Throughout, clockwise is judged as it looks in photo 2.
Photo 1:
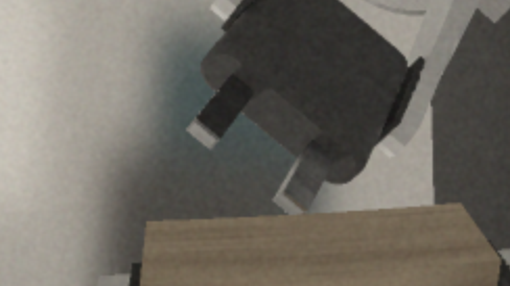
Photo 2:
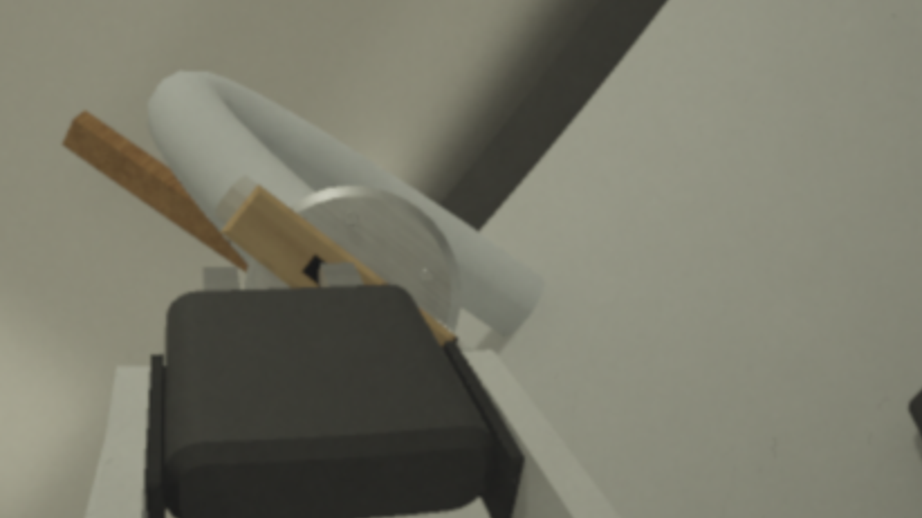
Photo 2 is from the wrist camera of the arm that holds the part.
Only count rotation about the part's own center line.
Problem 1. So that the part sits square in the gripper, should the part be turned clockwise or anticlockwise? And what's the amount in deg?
0 degrees
